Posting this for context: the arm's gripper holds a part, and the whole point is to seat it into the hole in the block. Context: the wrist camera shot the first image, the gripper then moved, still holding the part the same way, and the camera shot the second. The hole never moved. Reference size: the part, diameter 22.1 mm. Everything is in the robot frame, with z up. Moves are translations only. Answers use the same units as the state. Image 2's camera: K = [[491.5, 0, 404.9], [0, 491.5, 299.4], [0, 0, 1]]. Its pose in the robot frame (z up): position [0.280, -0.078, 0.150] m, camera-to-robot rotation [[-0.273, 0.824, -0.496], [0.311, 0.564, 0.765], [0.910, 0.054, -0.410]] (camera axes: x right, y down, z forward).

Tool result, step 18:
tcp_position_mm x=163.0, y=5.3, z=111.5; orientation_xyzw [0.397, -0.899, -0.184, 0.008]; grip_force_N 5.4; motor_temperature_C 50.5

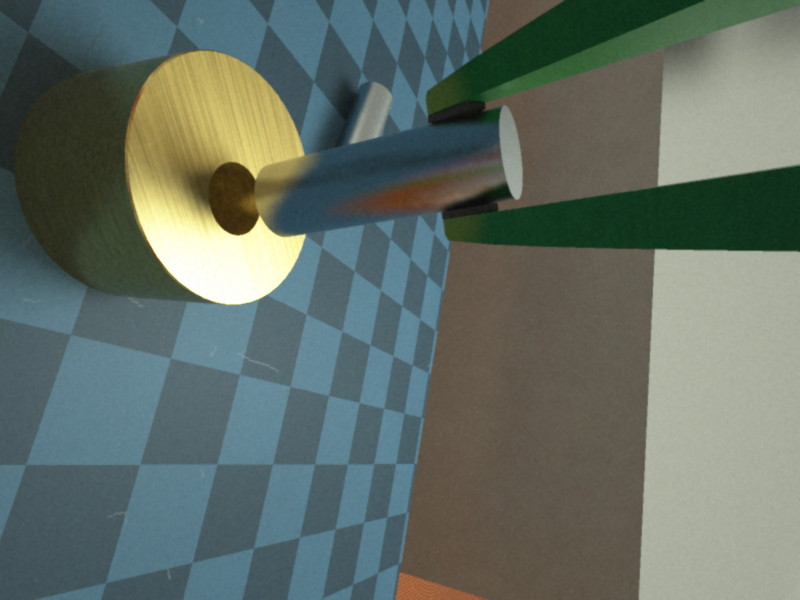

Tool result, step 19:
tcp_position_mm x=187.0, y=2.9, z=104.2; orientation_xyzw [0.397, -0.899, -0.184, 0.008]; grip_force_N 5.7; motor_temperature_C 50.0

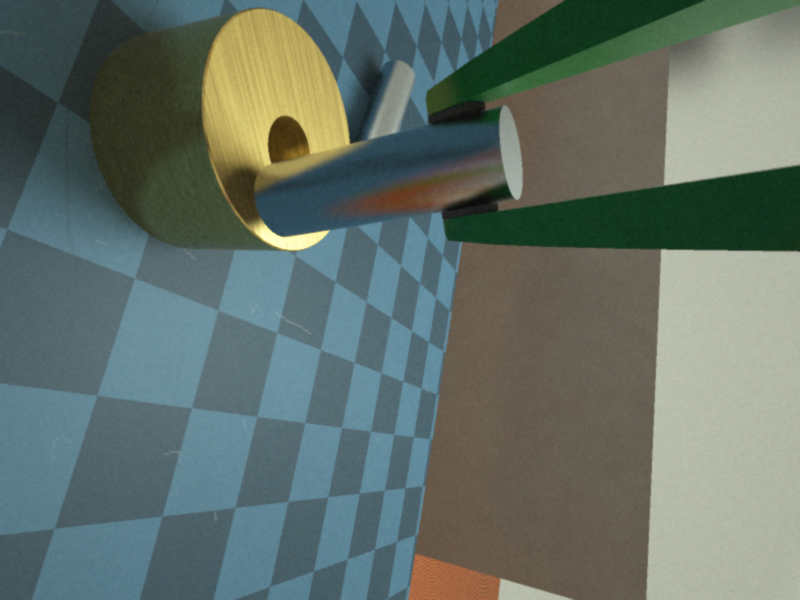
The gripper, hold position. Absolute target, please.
x=187.0, y=2.9, z=104.2

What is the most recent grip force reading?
5.7 N
